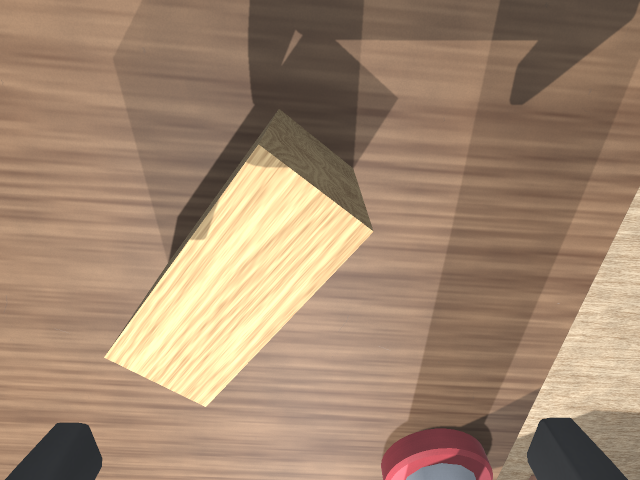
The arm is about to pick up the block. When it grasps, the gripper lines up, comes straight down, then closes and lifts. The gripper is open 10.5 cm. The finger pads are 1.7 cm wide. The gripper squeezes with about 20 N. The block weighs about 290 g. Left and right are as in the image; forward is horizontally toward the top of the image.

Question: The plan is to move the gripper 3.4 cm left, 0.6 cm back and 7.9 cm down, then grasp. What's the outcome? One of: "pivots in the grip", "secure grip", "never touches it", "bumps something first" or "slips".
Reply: secure grip

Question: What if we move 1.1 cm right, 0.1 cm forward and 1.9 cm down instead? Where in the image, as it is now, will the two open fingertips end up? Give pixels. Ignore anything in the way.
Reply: (167, 377) and (536, 373)
